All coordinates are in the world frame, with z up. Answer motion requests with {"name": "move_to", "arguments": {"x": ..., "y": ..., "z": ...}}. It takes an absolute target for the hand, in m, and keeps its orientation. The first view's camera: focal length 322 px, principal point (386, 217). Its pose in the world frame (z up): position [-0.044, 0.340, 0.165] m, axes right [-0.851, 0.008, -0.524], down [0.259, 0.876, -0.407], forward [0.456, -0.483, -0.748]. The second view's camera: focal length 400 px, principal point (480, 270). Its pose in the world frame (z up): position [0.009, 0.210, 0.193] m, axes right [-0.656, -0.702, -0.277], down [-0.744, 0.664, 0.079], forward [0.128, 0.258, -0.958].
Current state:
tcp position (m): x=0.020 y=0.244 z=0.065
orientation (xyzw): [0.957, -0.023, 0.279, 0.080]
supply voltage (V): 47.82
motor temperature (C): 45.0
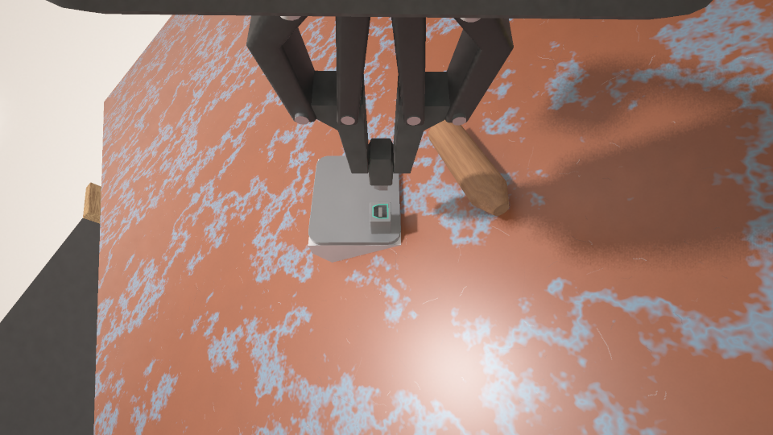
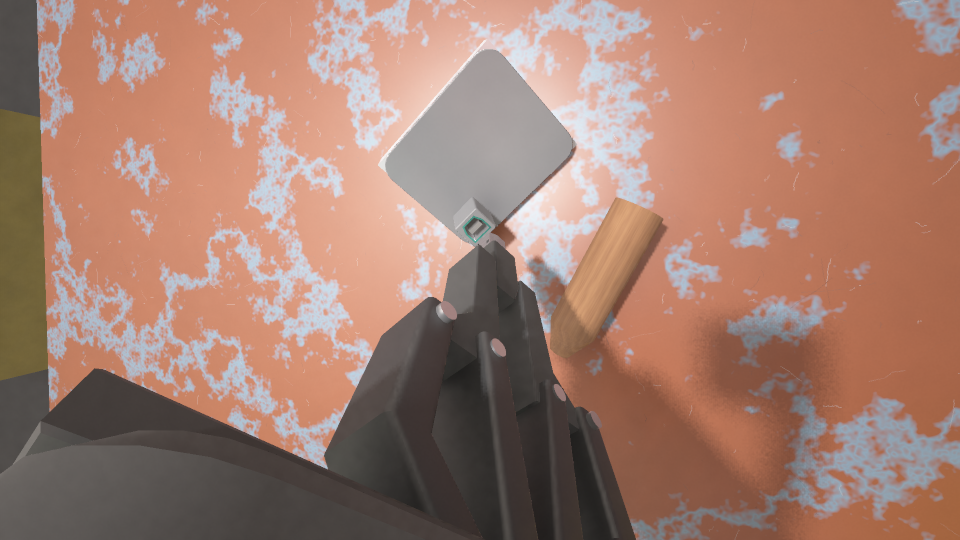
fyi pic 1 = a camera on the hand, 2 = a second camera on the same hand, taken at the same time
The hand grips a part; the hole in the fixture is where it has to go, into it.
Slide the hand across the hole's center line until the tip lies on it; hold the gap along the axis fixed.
{"name": "move_to", "arguments": {"x": 0.020, "y": 0.248, "z": 0.065}}
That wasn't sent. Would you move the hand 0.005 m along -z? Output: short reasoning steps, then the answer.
Now at x=0.020 y=0.244 z=0.065
Move by x=0.000 y=0.000 z=-0.005
x: 0.020 + 0.000 = 0.020
y: 0.244 + 0.000 = 0.244
z: 0.065 - 0.005 = 0.060
Answer: {"name": "move_to", "arguments": {"x": 0.020, "y": 0.244, "z": 0.060}}
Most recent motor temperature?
45.0 C
